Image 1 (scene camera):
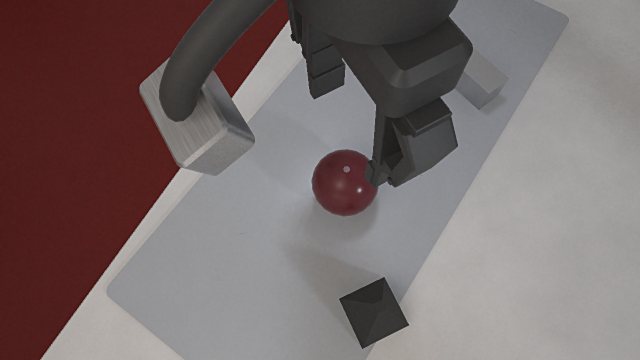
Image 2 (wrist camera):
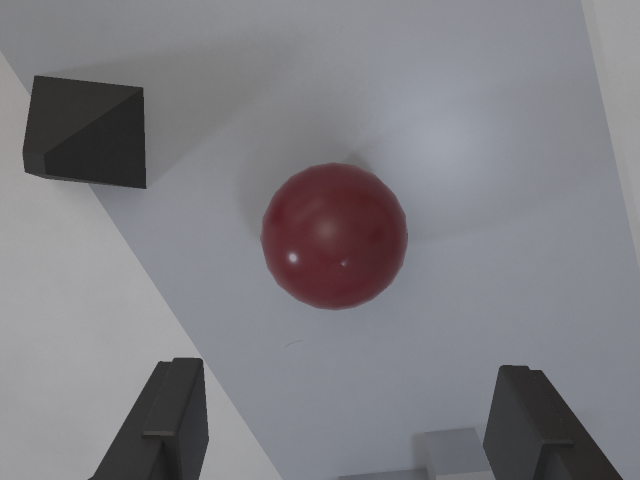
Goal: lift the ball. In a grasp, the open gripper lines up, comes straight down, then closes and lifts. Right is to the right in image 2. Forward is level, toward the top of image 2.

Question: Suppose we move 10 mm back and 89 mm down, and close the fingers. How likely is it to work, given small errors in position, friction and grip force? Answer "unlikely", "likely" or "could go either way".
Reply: likely

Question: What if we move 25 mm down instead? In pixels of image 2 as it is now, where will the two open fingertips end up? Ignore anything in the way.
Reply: (226, 338) and (462, 344)

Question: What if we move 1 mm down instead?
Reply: (206, 396) and (486, 403)

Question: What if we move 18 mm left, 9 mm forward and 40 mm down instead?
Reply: (170, 286) and (393, 292)

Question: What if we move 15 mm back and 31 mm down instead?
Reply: (232, 369) and (450, 374)

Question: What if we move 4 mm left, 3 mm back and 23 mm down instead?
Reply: (208, 351) and (447, 357)

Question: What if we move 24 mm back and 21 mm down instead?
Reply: (228, 415) and (456, 420)
